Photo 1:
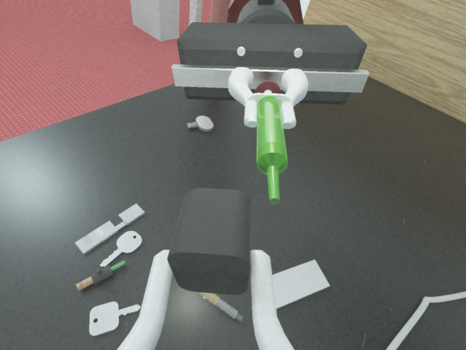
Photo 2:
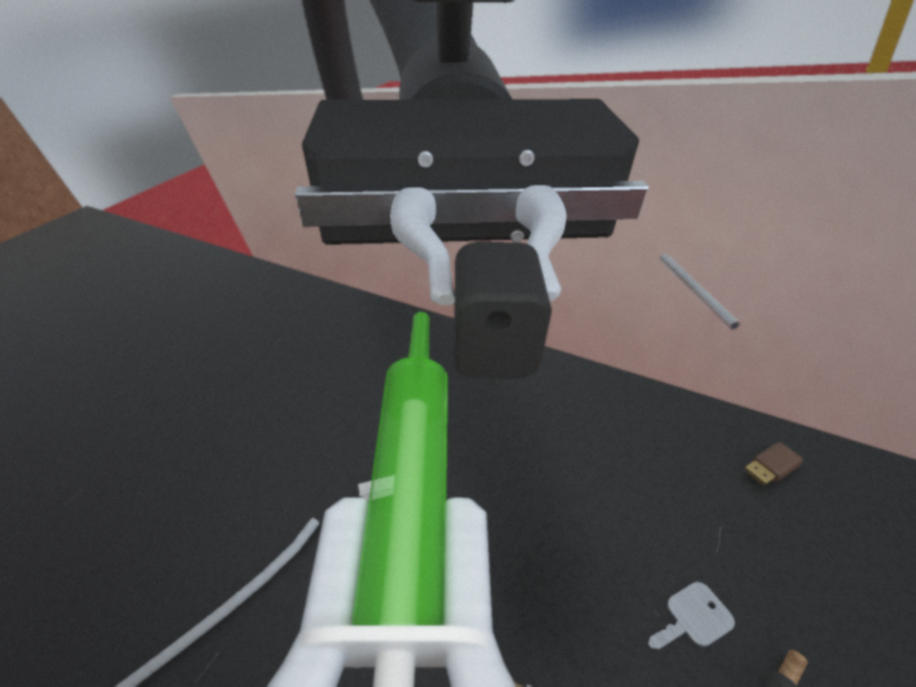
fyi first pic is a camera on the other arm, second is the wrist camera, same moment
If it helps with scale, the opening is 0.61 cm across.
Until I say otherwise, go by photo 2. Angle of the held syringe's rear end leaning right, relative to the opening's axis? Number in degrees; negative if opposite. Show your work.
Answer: Tip at (421, 317)
50 mm back along its center line: (405, 531)
If it were straight, that would be at (406, 530)
The difference has a component of 1.5 px left
At about 6.52 px/mm, that's 1.5 / 6.52 = 0.2 mm
Its rear end leans asin(0.2 / 50) = 0° that way
So: 0
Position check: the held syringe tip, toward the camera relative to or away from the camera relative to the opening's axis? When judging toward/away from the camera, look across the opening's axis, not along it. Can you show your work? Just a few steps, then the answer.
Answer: Photo 2: tip at (421, 317), opening at (498, 320)
Photo 1: tip at (274, 201), opening at (221, 200)
Let g be the gap along the axis, d the offset away from photo 2's camera, and s the offset to the right in photo 2
s ≈ -17.9 mm
In photo 2 it looks -2.7 mm out along the axis: 0.66 g + 0.74 d + 0.09 s = -2.7
In photo 1 it looks 1.9 mm out along the axis: 0.78 g - 0.62 d - 0.05 s = 1.9
Solving: g = 0.1 mm, d = -1.5 mm
So: toward
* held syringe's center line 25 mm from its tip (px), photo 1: (271, 154)
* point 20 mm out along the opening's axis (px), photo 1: (227, 161)
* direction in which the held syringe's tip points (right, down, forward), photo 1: [-0.08, 0.70, -0.71]
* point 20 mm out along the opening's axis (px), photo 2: (506, 385)
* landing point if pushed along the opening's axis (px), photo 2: (421, 317)
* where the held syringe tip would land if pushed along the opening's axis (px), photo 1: (274, 201)
